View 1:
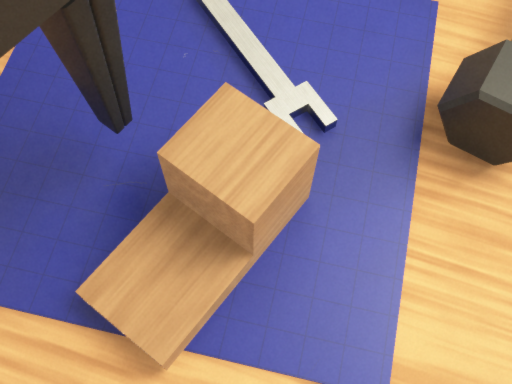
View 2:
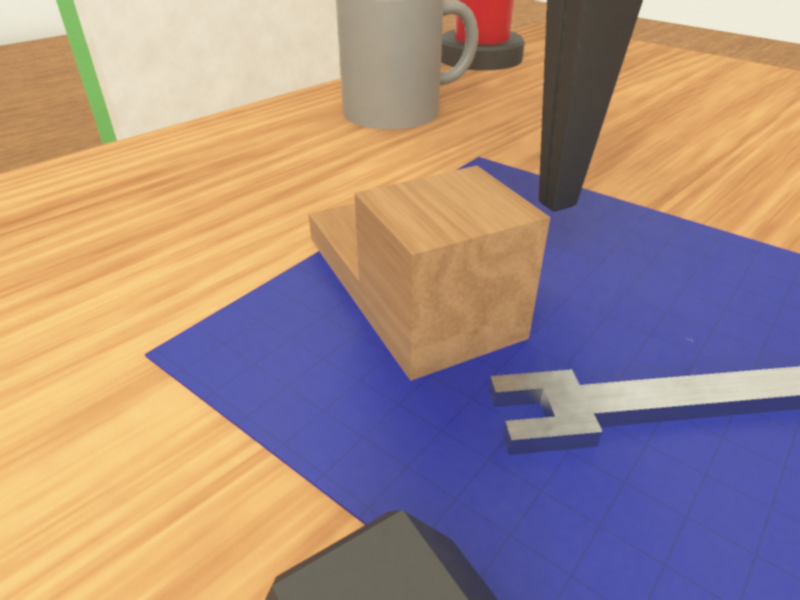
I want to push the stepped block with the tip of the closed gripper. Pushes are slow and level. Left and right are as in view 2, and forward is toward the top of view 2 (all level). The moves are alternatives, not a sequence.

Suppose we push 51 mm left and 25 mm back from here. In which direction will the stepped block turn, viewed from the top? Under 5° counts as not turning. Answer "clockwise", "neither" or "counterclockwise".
neither

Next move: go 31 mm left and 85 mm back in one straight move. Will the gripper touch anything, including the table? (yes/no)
yes

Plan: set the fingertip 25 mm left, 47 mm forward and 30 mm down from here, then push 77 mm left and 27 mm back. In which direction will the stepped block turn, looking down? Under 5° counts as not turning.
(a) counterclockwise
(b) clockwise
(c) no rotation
a

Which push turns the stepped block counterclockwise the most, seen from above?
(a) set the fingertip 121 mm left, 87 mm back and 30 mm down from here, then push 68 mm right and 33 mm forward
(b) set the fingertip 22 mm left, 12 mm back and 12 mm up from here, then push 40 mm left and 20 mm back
(a)

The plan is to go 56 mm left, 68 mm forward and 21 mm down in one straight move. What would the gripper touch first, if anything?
Nothing

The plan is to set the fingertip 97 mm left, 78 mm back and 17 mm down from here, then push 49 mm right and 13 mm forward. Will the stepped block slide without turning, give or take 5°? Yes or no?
No
